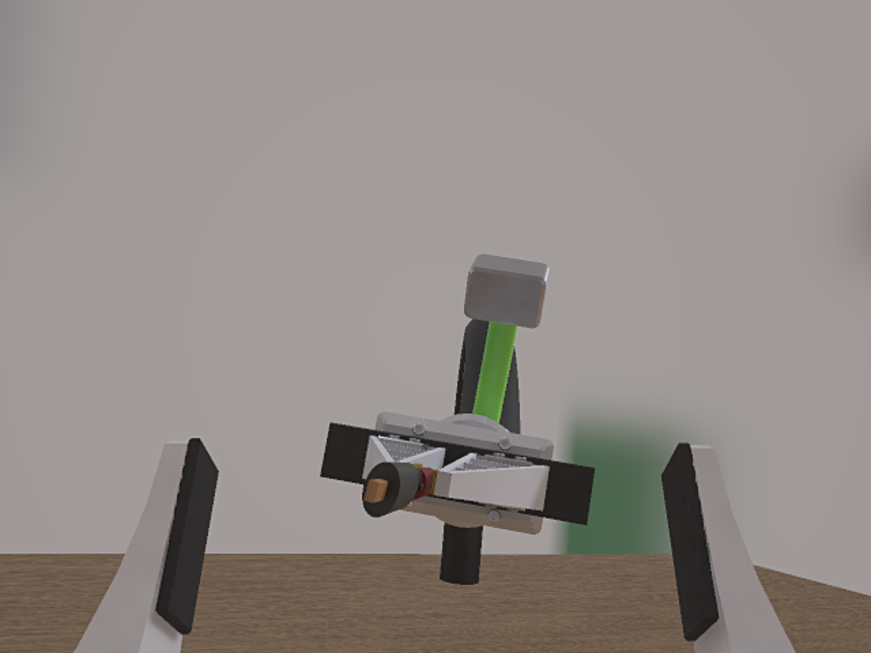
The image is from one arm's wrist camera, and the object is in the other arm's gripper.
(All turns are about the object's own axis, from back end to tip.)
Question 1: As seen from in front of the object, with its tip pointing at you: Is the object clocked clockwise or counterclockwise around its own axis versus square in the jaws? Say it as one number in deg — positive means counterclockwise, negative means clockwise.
-6.5

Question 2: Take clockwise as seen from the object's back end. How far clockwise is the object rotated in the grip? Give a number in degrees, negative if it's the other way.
-6.5
